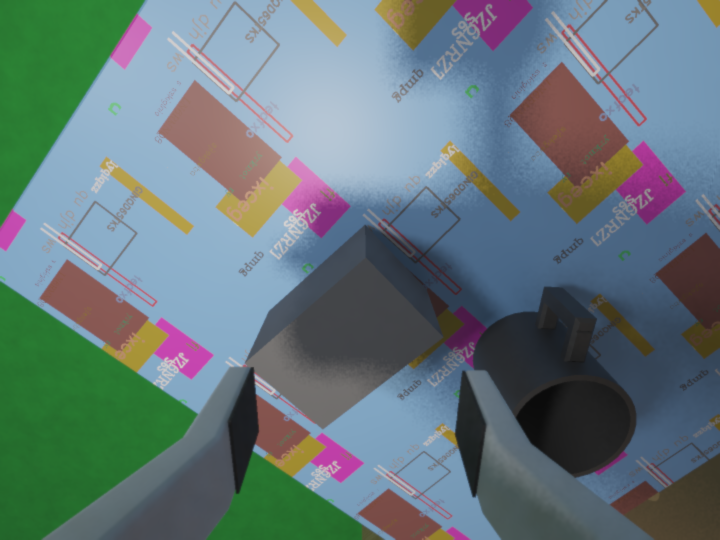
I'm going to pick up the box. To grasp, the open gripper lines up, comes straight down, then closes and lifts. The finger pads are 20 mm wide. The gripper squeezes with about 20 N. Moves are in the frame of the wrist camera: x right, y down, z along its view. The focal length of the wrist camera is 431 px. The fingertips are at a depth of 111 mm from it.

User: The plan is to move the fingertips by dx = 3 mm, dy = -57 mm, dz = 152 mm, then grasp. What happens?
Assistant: It slips out as the fingers close.
